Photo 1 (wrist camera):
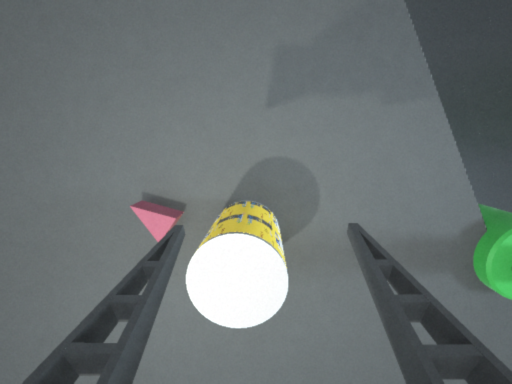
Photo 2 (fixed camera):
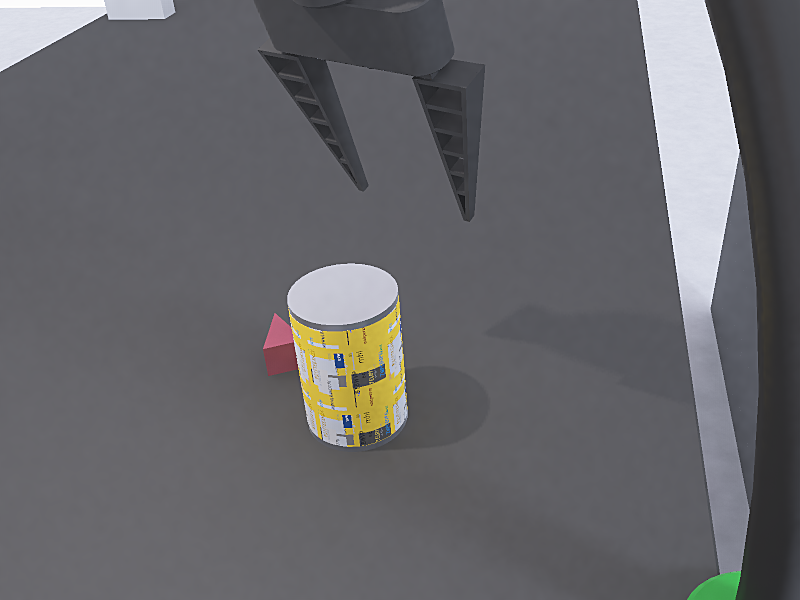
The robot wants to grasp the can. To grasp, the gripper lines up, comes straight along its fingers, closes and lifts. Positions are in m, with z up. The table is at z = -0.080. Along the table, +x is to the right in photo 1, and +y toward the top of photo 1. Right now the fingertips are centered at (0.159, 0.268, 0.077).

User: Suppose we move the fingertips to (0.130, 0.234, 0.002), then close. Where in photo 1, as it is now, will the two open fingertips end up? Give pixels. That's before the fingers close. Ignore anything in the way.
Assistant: (178, 239) and (278, 238)

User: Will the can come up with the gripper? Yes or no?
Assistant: No

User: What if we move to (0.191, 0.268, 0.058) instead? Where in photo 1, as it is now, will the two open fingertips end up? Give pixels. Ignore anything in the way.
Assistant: (249, 219) and (393, 217)

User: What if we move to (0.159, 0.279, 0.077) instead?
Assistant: (183, 208) and (349, 206)

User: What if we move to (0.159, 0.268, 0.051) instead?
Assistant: (197, 215) and (333, 214)

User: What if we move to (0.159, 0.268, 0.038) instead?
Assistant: (202, 210) and (328, 209)

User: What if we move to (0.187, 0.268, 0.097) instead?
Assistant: (233, 245) and (429, 244)

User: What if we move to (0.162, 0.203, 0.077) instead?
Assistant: (195, 342) and (345, 343)

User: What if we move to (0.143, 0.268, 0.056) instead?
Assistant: (168, 217) and (308, 216)

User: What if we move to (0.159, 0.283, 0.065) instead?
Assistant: (190, 195) and (341, 193)
